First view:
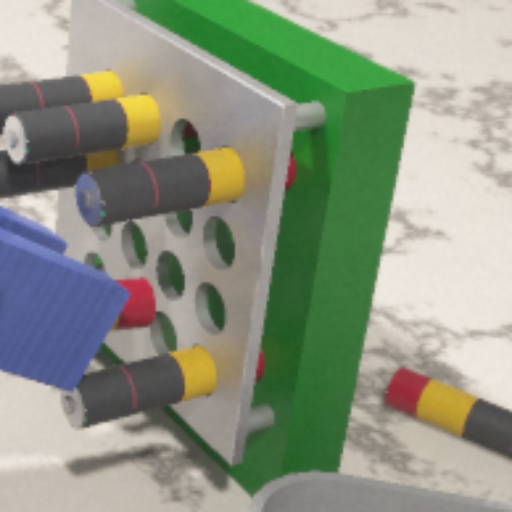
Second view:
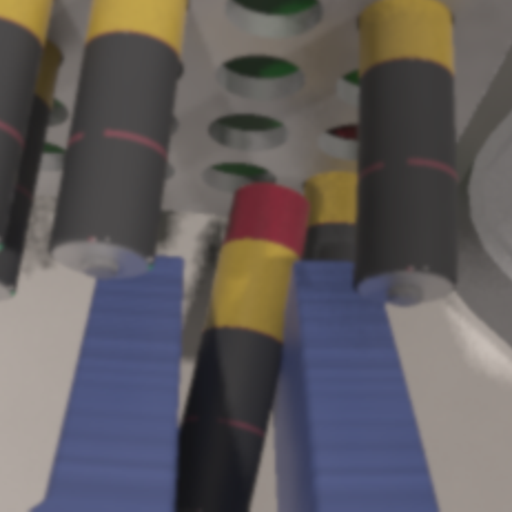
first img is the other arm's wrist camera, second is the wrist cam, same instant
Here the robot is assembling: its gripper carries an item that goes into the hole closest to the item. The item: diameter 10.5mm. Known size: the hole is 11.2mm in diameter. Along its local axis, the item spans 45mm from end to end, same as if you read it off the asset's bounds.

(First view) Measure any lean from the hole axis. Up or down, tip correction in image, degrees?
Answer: Up 6.0°
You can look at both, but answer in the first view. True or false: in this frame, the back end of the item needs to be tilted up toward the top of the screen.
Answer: False
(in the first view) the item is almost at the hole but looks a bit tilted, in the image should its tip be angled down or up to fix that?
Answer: its tip should be angled up.
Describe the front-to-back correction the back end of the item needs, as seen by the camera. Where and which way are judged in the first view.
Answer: Leaning toward the camera
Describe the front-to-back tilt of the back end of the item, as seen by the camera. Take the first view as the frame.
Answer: Leaning away from the camera
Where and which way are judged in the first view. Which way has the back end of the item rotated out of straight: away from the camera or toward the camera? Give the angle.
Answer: Away from the camera, 3.3°
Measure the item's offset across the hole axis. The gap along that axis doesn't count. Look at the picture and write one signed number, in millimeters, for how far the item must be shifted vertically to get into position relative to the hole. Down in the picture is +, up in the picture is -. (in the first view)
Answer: -4.4 mm
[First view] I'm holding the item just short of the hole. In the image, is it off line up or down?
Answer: down
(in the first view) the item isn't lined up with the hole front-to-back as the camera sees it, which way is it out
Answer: forward, toward the camera
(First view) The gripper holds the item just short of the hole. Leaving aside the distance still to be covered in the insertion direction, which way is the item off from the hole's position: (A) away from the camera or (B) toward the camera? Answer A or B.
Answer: B
